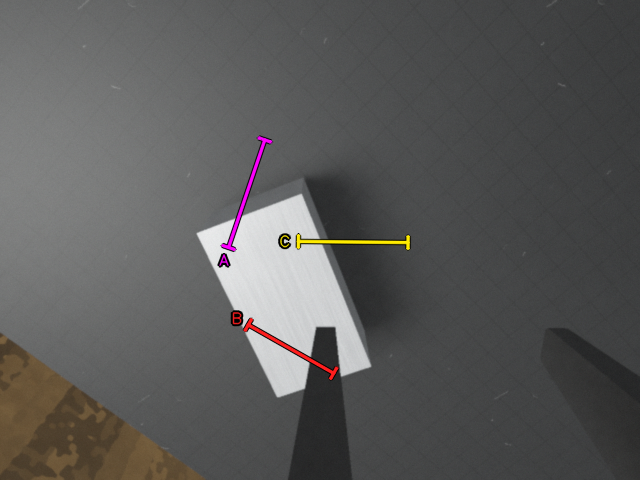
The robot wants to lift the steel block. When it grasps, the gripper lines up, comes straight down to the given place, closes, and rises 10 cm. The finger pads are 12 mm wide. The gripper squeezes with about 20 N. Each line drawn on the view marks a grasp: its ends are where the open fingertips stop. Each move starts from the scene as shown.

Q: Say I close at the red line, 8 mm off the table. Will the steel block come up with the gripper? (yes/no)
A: no

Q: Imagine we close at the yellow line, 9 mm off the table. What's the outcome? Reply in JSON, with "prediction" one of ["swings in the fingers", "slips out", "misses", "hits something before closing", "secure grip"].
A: {"prediction": "hits something before closing"}
